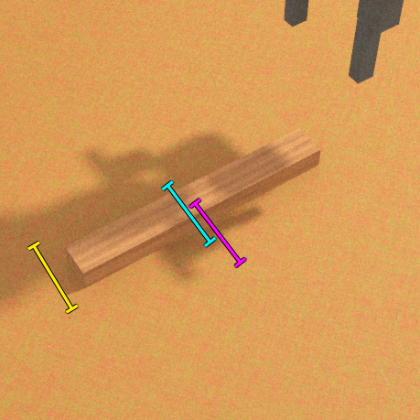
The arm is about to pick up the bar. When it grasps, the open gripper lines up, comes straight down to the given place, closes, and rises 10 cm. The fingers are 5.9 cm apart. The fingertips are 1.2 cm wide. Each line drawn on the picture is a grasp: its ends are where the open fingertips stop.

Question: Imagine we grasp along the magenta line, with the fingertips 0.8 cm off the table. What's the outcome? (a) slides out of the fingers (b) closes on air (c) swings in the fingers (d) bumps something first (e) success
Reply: d
